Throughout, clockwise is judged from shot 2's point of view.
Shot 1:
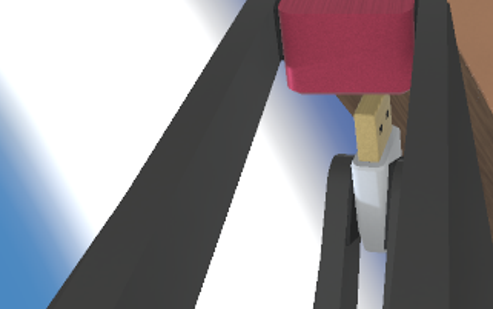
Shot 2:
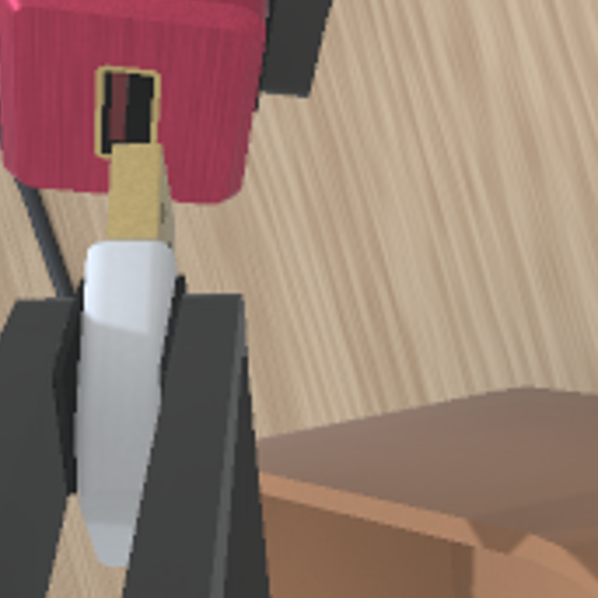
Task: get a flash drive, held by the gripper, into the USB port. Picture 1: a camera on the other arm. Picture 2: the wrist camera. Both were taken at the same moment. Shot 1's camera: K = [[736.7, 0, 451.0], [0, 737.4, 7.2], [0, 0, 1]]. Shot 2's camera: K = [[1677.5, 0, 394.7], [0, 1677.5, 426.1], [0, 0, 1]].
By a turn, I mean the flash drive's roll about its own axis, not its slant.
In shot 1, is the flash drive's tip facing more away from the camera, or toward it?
toward
